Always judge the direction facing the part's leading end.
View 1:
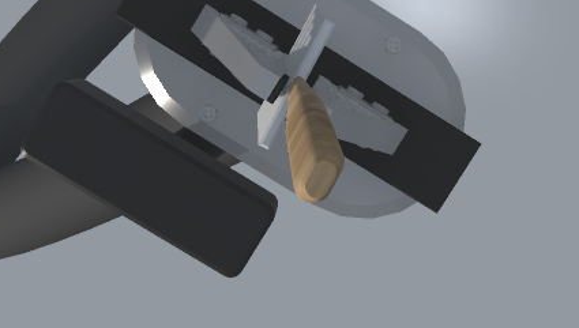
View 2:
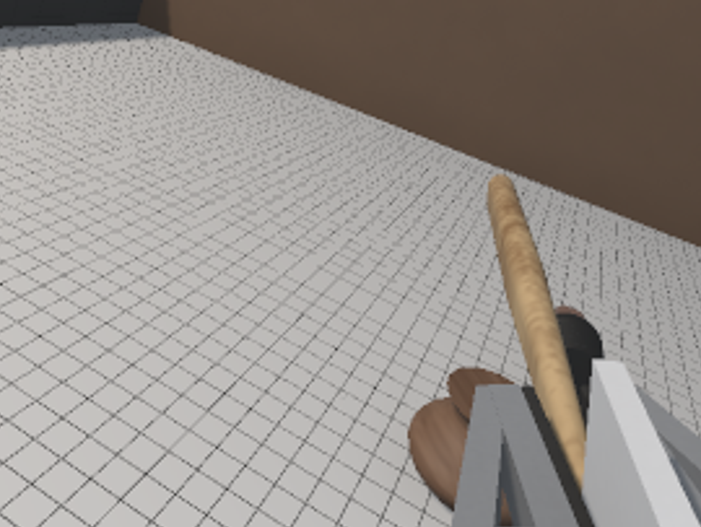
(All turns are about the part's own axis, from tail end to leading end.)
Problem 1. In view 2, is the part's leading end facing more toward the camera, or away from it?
away
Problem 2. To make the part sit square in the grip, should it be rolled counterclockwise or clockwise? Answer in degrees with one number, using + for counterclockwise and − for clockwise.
-3
